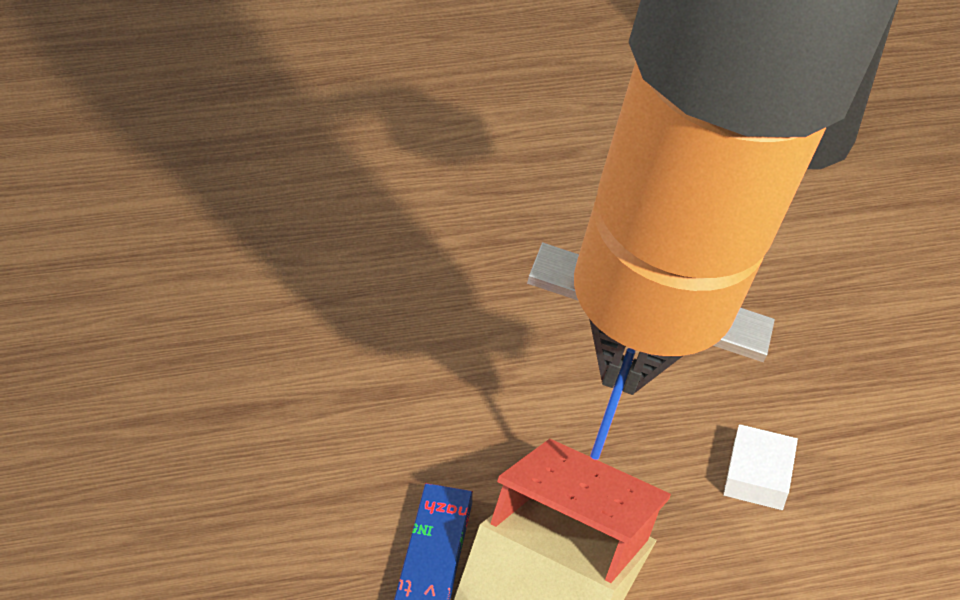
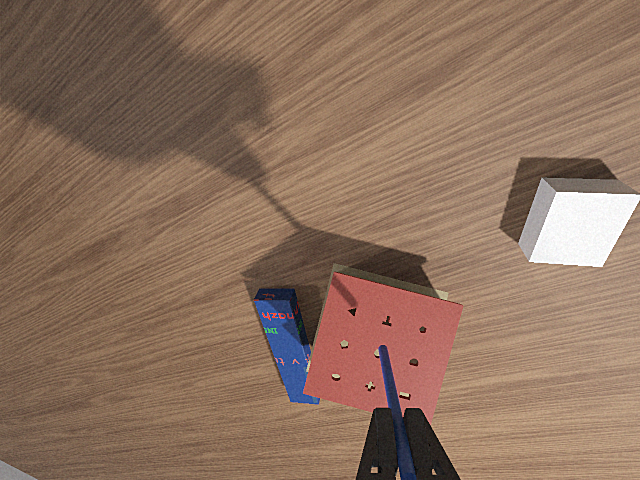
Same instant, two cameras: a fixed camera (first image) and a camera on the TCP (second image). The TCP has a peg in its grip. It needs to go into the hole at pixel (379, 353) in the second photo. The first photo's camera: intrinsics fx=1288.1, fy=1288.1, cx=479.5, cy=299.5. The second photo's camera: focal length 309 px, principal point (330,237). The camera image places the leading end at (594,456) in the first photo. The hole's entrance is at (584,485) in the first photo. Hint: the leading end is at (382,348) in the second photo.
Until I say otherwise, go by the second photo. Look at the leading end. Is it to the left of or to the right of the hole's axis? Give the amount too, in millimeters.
Right, 2 mm
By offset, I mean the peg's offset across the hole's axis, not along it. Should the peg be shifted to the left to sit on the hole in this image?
Yes
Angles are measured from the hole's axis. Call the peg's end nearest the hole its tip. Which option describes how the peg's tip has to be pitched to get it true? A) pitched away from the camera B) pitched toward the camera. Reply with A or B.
A
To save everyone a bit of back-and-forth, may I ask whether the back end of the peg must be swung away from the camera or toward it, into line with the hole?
Toward
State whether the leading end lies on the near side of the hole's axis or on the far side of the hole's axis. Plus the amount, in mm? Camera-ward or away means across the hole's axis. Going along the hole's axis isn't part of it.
Near side, 7 mm
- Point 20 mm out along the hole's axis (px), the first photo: (597,447)
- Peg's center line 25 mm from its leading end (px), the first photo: (609,413)
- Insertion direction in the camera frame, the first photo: [-0.28, 0.91, 0.30]
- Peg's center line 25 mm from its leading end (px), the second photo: (390,387)
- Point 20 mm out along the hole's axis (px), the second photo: (384,372)
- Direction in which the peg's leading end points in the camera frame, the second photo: [0.05, -0.23, 0.97]
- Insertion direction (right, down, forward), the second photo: [0.04, -0.04, 1.00]
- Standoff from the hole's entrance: 12 mm
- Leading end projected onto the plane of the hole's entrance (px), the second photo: (379,339)
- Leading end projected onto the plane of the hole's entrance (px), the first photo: (586,479)
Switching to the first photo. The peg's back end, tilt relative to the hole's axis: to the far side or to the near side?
Near side
